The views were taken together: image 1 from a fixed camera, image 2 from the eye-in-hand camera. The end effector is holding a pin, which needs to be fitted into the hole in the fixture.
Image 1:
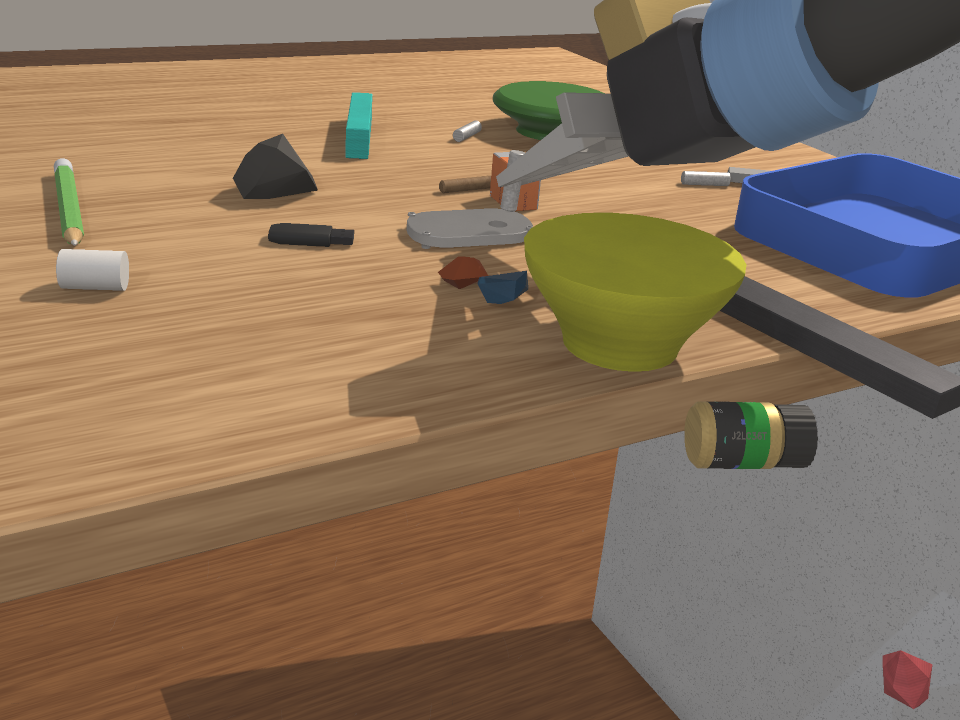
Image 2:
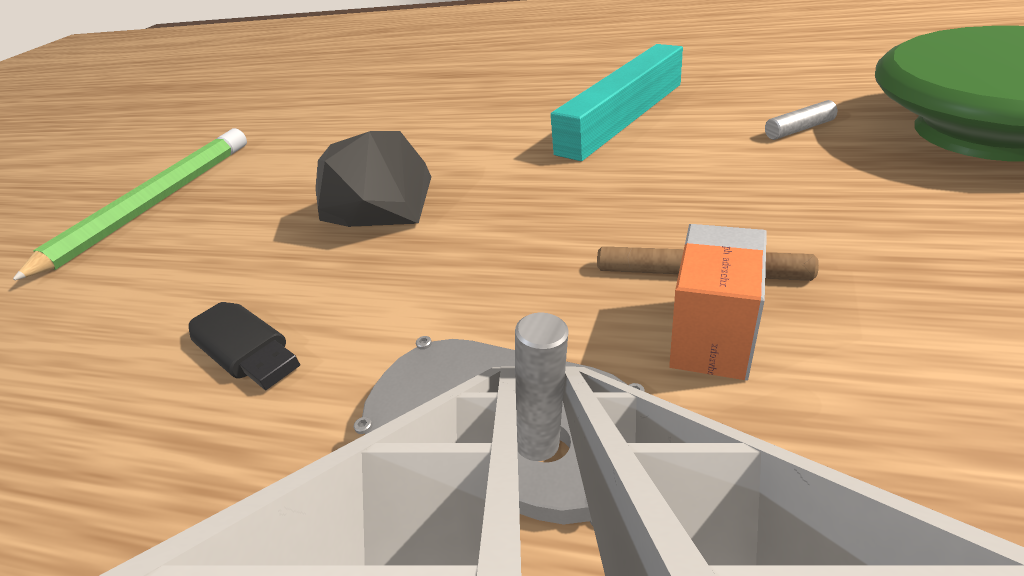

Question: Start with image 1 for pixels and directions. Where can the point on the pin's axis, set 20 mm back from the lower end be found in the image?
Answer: (514, 173)
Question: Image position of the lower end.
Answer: (508, 209)
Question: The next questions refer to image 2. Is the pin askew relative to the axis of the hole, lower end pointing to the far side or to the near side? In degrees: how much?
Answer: 0 degrees
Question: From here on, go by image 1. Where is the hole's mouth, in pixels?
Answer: (497, 224)
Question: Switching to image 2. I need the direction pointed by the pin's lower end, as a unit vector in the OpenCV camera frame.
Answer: [0.00, 0.79, 0.62]
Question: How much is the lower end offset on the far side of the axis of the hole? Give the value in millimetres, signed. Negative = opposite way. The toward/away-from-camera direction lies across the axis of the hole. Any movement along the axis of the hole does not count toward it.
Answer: -9
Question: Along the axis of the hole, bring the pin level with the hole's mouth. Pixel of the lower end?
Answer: (541, 476)
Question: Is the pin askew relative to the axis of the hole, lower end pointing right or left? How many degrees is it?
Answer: 7 degrees left
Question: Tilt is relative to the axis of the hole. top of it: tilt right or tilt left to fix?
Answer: left
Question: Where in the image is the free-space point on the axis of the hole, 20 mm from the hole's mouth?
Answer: (539, 383)
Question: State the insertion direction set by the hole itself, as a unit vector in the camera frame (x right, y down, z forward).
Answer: [0.12, 0.77, 0.62]
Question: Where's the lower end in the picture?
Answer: (536, 443)
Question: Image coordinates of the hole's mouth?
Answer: (547, 442)
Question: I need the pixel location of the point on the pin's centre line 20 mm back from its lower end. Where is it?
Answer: (539, 376)
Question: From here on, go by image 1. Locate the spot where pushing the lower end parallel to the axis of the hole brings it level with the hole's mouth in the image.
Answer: (506, 229)
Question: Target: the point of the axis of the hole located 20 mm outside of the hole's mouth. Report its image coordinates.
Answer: (500, 190)
